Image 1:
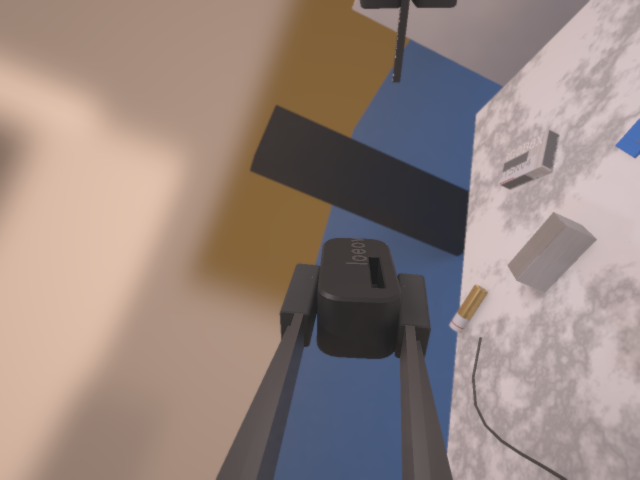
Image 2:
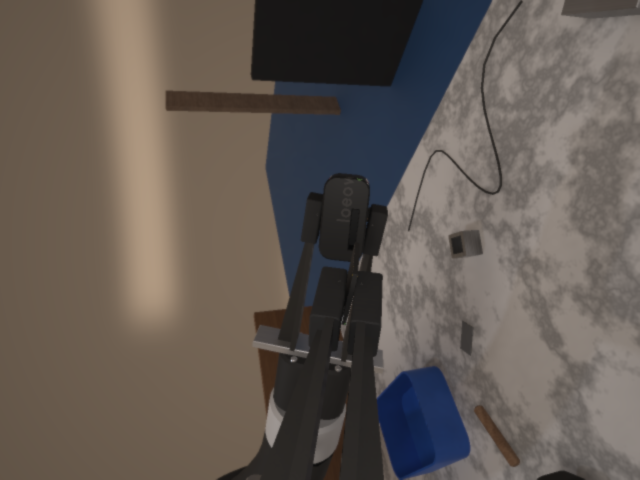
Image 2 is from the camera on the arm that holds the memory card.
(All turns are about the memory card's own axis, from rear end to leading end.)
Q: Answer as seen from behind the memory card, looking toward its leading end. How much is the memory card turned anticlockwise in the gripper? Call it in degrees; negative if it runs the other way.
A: -6
